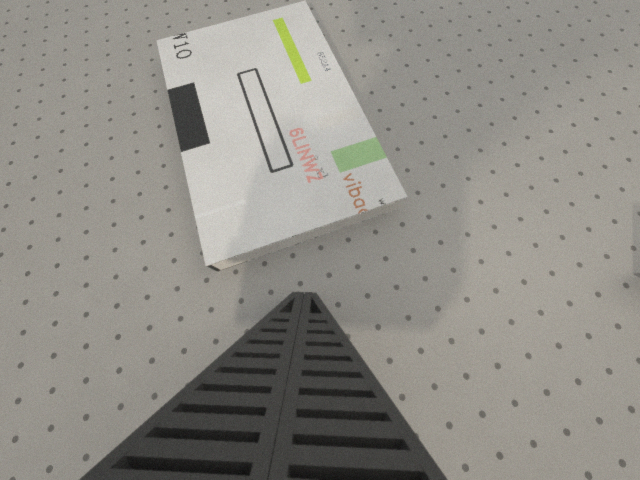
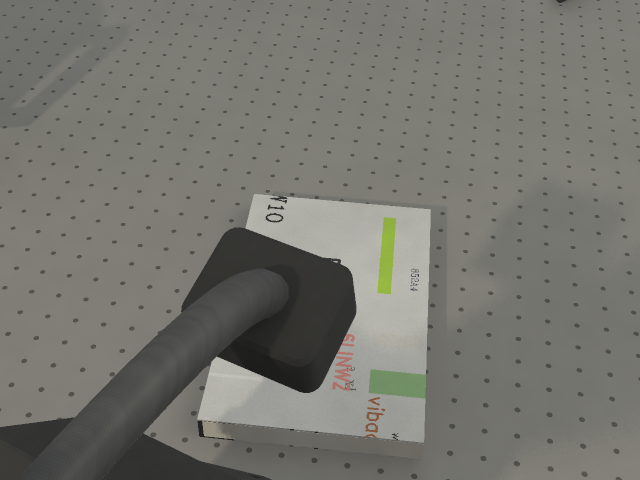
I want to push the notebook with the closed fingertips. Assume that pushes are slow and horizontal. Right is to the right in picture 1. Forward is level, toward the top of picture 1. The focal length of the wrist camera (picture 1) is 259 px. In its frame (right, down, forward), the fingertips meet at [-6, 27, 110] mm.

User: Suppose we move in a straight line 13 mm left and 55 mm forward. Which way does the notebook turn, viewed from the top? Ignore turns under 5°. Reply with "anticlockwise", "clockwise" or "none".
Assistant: none

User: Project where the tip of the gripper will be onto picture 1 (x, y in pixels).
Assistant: [279, 189]

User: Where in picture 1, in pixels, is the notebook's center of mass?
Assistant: [267, 117]

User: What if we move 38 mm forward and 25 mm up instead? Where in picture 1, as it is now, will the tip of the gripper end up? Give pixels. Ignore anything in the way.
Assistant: [301, 196]

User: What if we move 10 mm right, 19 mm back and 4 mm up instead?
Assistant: [330, 353]

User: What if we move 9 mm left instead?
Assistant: [284, 303]

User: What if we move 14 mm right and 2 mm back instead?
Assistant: [337, 308]
